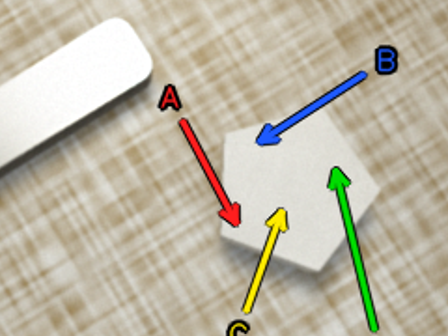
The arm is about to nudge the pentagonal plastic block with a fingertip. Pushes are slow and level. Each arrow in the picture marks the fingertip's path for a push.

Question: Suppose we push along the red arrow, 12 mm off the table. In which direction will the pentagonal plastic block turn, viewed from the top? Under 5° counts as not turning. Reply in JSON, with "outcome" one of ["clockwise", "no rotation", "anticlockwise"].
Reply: {"outcome": "anticlockwise"}
